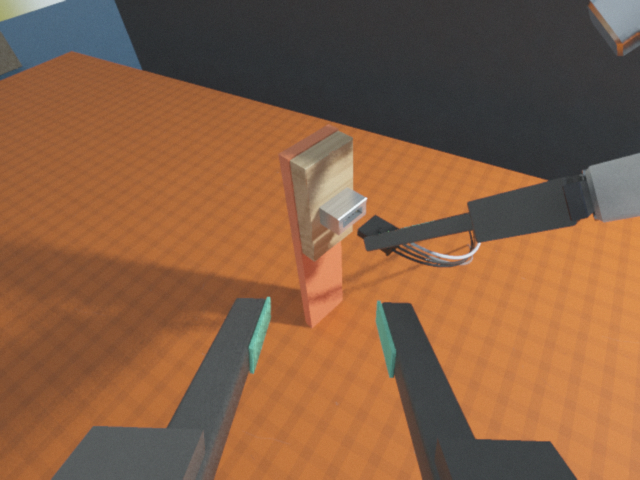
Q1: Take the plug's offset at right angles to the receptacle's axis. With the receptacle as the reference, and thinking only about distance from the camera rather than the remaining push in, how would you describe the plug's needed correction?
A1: Closer to the camera

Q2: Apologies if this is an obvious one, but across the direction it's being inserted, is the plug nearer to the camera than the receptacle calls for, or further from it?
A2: further

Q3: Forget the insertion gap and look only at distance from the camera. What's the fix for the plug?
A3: Move it toward the camera.

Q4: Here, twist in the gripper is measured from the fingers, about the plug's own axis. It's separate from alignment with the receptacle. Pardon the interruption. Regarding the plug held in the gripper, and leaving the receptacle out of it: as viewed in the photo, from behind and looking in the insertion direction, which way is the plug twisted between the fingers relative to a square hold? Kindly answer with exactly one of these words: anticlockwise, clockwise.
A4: anticlockwise

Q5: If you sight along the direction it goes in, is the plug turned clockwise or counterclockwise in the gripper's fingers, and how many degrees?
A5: Counterclockwise, 29.3 degrees

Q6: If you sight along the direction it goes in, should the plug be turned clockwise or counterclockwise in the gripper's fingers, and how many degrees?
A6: Clockwise, 29.3 degrees
